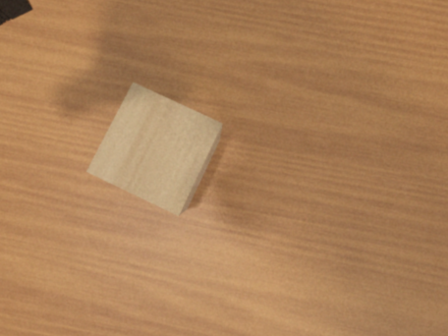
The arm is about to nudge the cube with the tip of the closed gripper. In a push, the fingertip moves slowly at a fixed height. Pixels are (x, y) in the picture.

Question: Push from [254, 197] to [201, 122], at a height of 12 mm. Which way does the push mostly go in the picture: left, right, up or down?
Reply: up

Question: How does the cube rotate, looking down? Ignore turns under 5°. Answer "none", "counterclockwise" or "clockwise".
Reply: counterclockwise
